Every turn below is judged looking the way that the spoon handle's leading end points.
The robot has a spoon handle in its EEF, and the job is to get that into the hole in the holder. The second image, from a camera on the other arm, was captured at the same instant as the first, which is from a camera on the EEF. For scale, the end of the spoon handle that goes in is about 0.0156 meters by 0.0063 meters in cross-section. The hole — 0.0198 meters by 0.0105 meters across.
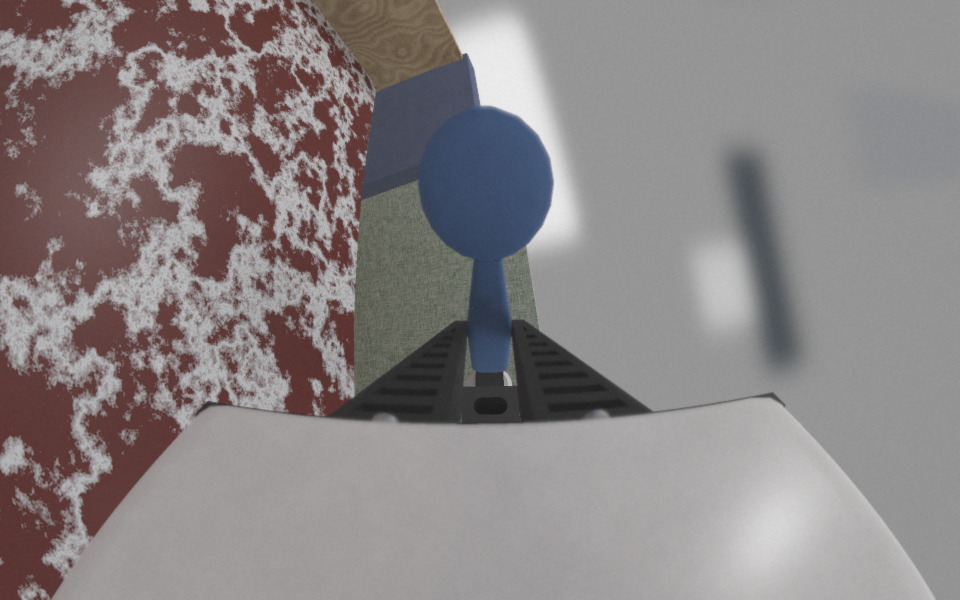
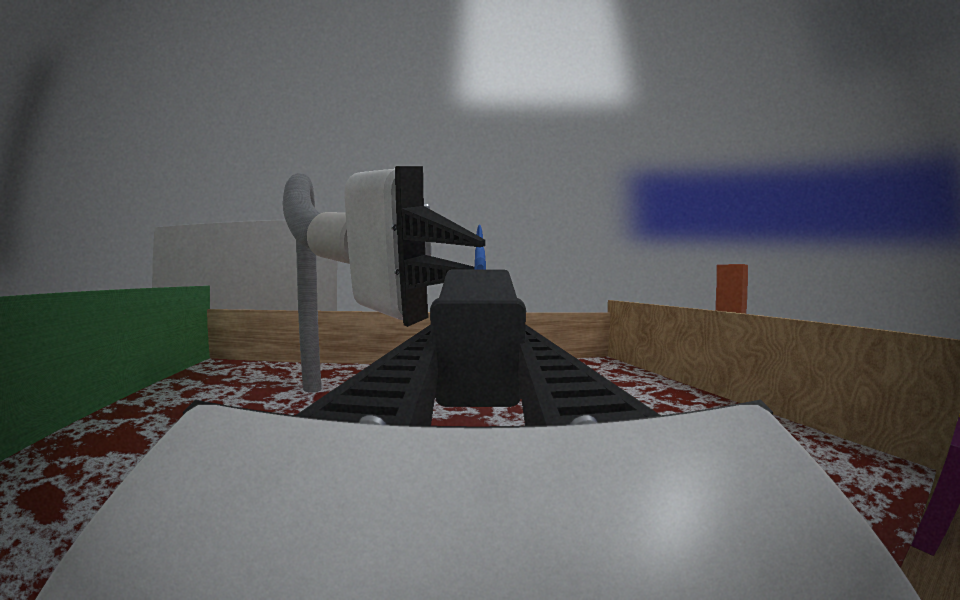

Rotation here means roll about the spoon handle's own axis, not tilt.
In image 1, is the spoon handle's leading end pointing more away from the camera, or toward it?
Away
